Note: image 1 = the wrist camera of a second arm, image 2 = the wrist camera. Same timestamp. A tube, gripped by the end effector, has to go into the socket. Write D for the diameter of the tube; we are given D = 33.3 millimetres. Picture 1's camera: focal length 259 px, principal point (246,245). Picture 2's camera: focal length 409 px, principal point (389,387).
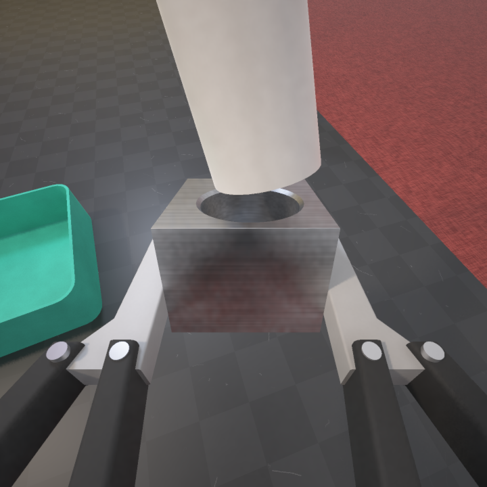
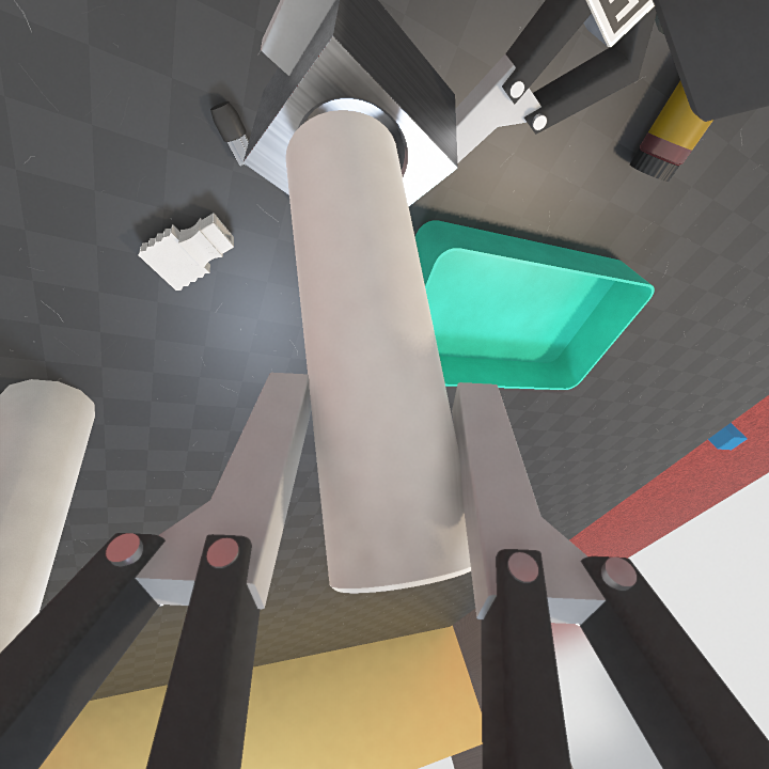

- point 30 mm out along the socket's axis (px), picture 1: (250,99)
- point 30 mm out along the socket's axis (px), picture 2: (343,225)
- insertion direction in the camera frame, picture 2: [0.04, -0.91, 0.42]

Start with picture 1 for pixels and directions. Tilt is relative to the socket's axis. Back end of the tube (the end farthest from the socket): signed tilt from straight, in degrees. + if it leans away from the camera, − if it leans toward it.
-3°
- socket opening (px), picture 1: (249,200)
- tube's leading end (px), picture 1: (266,172)
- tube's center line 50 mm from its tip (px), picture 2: (365,310)
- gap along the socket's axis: 10 mm

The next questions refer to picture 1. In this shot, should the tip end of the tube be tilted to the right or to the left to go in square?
It should be tilted to the left.

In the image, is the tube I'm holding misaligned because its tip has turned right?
Yes
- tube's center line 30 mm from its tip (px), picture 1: (243,57)
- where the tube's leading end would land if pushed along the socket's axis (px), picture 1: (264,203)
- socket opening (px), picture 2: (352,156)
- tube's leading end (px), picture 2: (342,162)
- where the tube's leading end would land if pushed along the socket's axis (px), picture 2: (345,140)
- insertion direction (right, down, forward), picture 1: [0.00, 0.87, 0.49]
